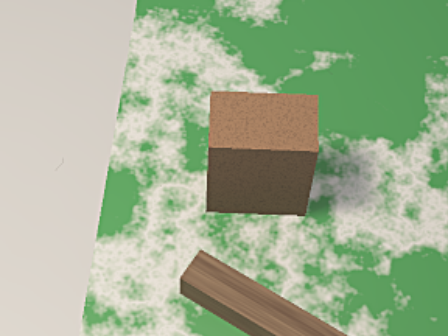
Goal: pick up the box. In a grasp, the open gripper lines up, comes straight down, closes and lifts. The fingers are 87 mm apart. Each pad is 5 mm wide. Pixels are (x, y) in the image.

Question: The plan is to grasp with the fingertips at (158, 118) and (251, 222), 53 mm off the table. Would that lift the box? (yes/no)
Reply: no
